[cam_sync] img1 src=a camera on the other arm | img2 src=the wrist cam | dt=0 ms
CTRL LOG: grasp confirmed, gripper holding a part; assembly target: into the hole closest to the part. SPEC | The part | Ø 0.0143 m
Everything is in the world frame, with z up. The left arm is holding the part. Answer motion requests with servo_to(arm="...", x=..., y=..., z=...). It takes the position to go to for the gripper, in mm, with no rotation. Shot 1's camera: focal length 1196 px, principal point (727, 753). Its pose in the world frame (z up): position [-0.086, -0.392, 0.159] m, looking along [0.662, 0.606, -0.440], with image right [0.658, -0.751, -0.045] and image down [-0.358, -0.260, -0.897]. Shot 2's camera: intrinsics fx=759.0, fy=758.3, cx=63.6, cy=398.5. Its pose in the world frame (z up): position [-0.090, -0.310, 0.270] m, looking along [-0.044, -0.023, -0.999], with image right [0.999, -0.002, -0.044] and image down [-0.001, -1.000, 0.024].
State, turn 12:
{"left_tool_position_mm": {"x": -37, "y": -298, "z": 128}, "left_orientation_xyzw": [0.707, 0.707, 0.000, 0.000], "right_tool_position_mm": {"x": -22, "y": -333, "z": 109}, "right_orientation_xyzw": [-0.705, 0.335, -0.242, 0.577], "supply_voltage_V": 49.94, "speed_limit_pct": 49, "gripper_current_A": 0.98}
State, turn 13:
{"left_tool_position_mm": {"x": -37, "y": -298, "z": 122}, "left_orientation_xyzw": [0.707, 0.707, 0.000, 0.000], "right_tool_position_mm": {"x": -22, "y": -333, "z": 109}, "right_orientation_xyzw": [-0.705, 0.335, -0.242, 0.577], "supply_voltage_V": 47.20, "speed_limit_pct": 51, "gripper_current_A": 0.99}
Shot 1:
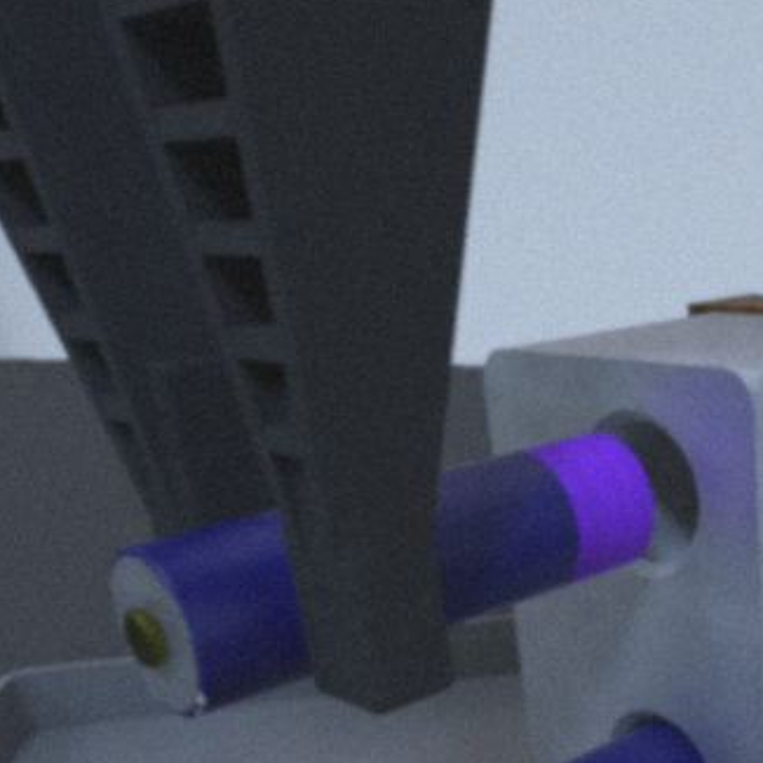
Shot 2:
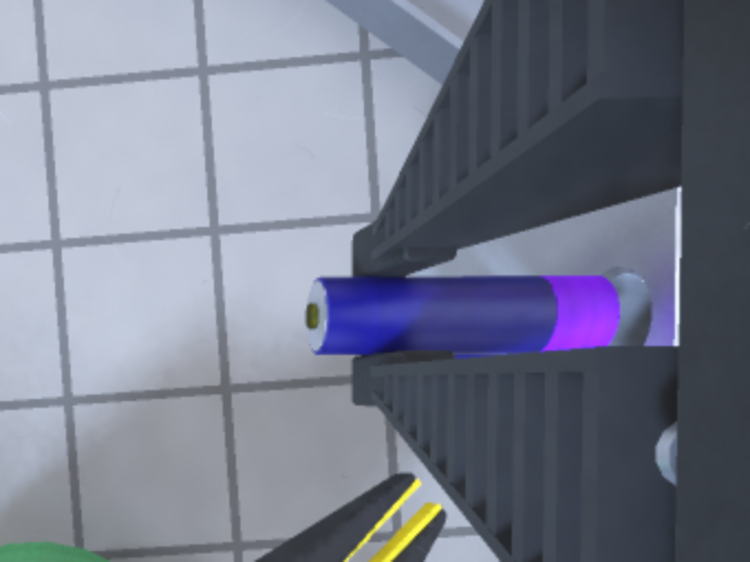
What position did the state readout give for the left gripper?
{"x": -37, "y": -298, "z": 122}
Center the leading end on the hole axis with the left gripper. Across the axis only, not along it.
servo_to(arm="left", x=-37, y=-298, z=122)
